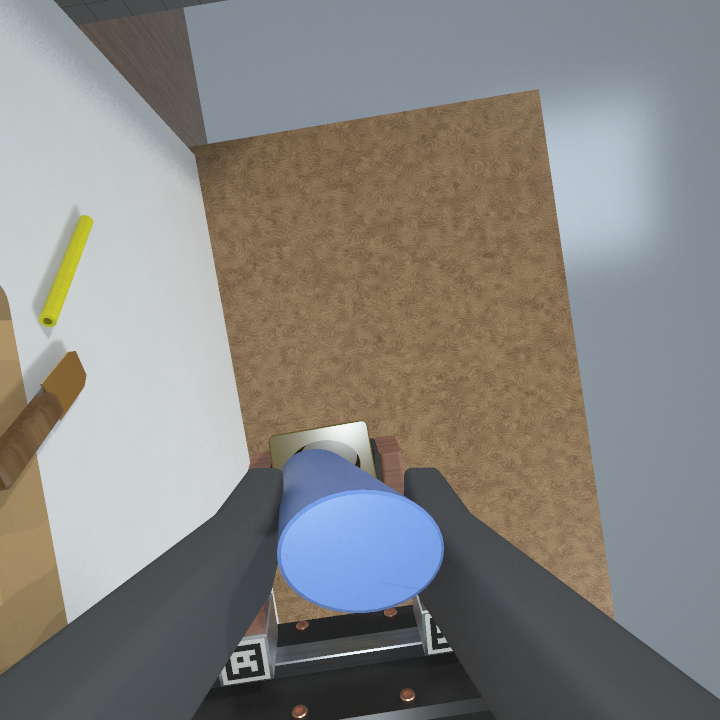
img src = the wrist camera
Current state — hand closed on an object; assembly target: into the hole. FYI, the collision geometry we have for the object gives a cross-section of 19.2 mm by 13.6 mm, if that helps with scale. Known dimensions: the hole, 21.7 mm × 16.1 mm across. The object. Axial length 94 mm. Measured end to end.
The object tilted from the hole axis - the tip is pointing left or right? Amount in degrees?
Left, 6°
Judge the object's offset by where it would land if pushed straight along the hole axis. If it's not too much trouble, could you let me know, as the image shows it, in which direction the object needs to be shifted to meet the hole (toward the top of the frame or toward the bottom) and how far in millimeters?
Toward the top of the frame, 1.0 mm
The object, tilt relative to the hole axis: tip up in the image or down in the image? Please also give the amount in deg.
0°
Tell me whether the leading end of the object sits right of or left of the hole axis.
Left
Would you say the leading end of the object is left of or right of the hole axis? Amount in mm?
Left, 2.0 mm
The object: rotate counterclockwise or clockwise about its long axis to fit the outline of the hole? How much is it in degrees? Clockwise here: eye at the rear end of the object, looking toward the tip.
Counterclockwise, 10°
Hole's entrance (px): [323, 468]
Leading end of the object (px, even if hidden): [315, 473]
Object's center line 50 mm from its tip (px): [330, 498]
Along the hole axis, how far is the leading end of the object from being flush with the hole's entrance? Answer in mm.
Hard to tell from nearly end-on: probably 0 to 9 mm. A look from the side would settle it.
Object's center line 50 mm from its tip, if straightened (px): [302, 497]
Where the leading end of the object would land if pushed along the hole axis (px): [316, 471]
